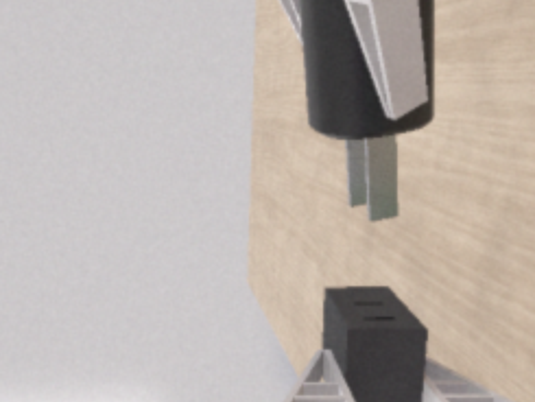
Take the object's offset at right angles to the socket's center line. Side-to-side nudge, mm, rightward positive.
1.5 mm
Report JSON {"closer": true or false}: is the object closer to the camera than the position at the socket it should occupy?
{"closer": false}
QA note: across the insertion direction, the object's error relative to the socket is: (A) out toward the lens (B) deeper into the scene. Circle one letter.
B
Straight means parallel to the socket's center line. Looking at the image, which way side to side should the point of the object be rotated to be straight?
Left
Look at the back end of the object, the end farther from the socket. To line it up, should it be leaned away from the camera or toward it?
Away
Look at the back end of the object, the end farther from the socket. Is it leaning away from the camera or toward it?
Toward it
